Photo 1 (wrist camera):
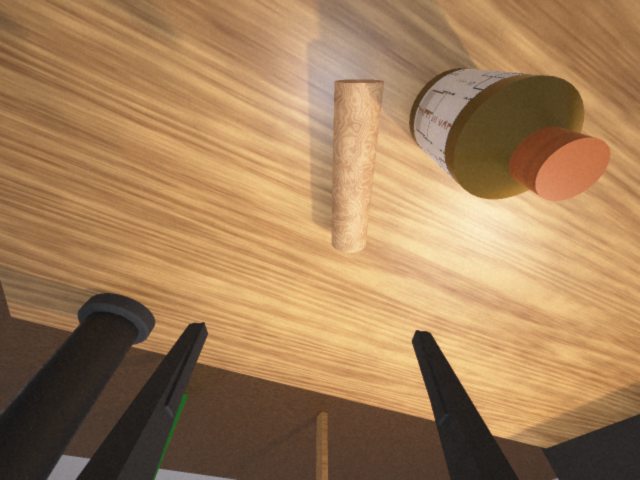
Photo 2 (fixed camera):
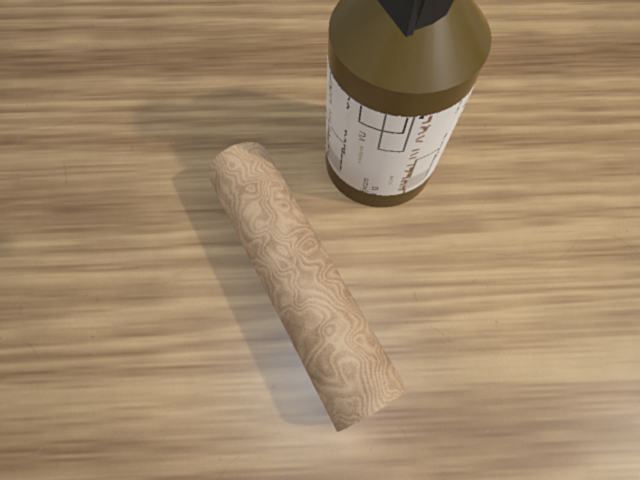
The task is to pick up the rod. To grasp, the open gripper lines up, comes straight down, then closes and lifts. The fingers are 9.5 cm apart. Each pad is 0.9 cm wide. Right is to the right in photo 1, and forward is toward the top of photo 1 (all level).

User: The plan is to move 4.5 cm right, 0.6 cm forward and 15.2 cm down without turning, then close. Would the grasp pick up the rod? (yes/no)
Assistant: yes

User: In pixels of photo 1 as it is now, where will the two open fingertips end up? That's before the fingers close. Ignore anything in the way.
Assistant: (313, 183) and (416, 188)

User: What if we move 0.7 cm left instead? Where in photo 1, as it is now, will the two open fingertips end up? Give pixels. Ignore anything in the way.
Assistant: (191, 328) and (398, 335)

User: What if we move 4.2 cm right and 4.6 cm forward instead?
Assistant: (291, 247) and (553, 258)

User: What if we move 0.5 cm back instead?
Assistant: (208, 334) and (410, 341)

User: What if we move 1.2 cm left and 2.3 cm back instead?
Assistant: (193, 356) and (379, 362)
